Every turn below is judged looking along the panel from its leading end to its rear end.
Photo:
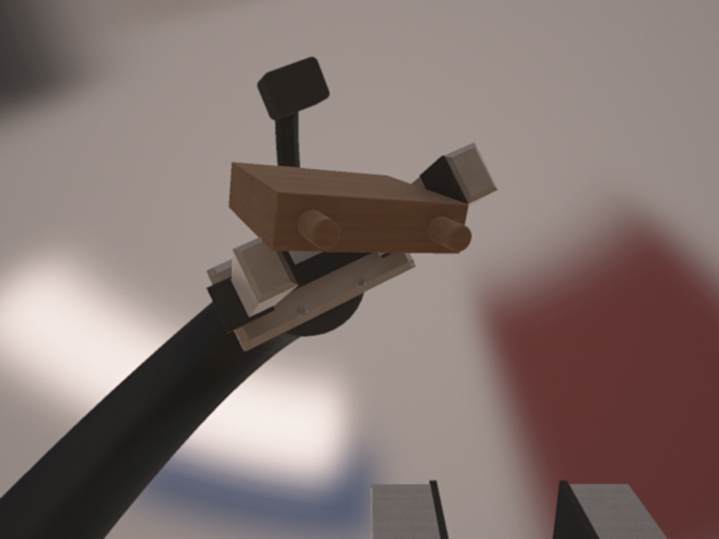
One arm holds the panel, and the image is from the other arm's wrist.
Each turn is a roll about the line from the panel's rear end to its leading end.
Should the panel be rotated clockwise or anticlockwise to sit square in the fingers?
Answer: Anticlockwise
